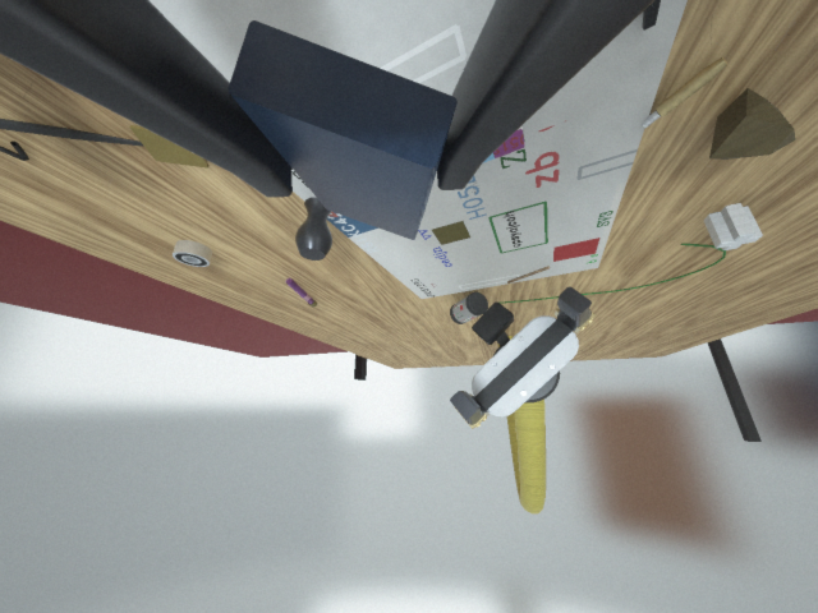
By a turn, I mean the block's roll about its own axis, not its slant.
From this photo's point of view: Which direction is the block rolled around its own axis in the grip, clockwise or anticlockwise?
clockwise

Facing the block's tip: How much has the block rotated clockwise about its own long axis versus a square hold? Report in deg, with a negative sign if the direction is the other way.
-22

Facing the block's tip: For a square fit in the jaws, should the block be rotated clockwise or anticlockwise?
clockwise
